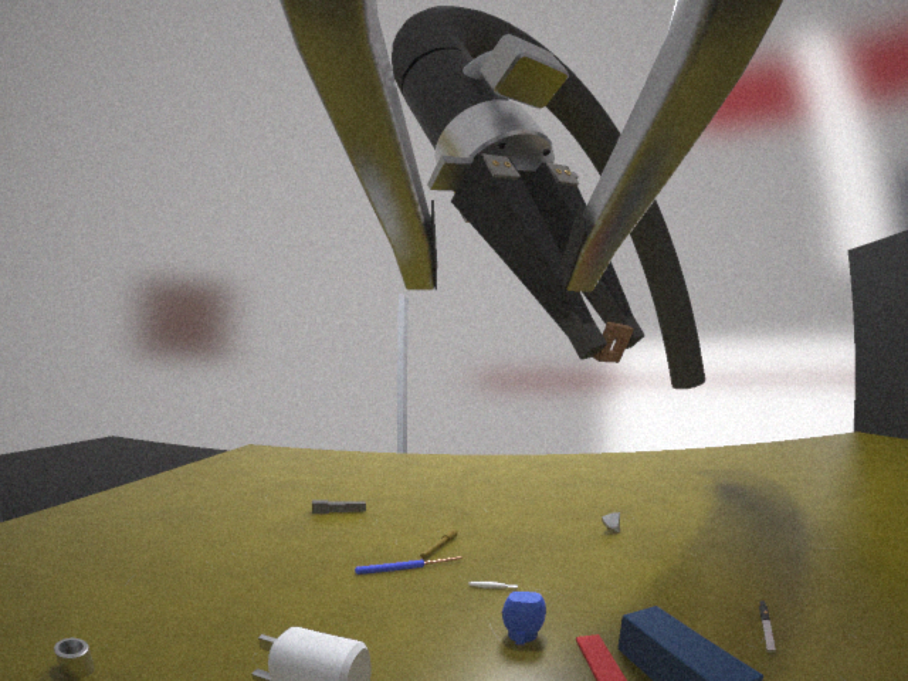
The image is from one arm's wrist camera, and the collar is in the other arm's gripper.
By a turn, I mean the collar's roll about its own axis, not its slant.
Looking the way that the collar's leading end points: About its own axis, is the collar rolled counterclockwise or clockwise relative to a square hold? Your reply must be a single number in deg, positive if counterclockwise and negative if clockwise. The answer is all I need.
13
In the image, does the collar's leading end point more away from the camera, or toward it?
toward
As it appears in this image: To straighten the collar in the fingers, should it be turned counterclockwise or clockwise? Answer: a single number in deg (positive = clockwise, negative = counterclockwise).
-13
